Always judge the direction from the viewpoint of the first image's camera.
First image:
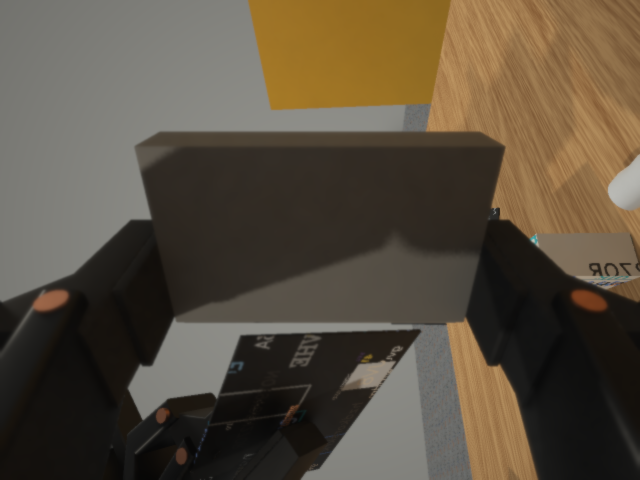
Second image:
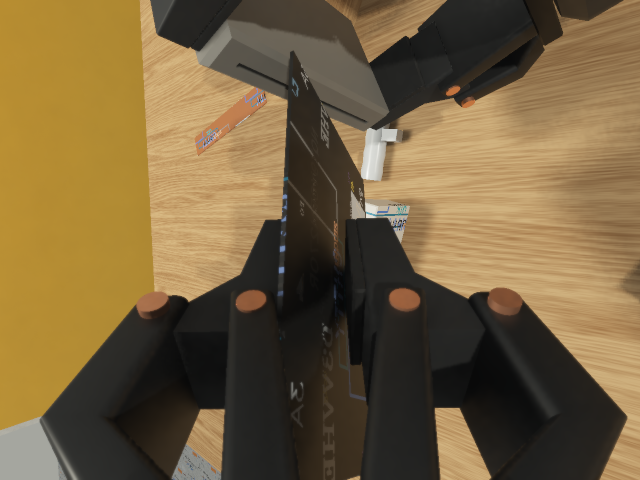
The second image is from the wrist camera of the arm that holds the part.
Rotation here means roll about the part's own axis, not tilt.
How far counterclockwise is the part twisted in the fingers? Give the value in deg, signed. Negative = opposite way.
-22
